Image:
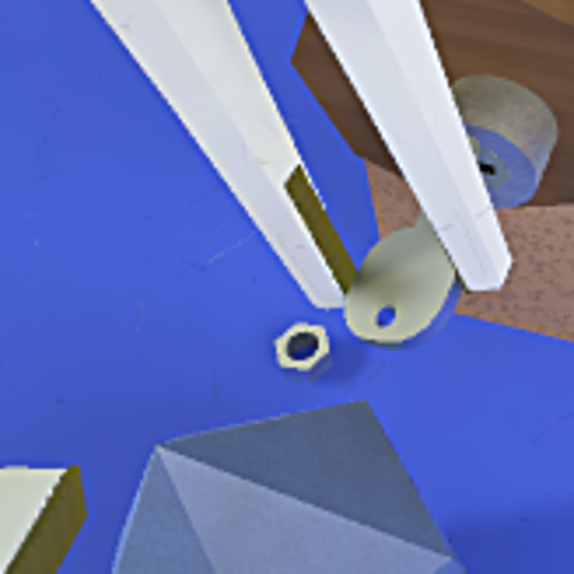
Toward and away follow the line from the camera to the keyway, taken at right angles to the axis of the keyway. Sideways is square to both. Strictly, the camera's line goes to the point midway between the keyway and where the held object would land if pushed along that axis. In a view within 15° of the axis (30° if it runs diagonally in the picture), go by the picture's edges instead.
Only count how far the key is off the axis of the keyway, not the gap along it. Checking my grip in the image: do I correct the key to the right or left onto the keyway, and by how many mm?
Right, 3.0 mm
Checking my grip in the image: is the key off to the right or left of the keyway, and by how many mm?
Left, 3.0 mm
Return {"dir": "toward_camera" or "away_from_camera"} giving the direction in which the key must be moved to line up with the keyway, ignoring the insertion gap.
{"dir": "away_from_camera"}
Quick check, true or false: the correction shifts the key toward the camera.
False
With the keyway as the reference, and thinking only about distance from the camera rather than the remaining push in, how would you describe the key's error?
Closer to the camera than the target
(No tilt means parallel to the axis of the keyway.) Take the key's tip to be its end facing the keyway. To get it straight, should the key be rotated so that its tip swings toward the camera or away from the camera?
Away from the camera
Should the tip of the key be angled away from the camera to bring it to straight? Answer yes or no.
yes
